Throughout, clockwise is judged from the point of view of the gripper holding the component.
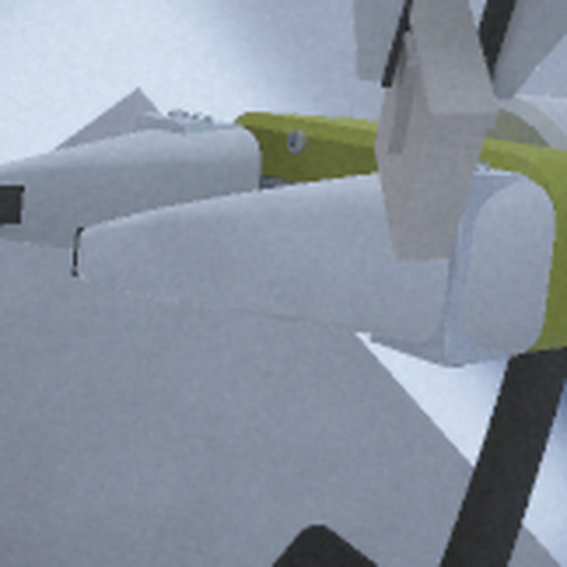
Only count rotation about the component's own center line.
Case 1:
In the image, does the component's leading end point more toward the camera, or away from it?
Away

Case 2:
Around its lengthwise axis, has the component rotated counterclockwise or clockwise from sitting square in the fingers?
Counterclockwise
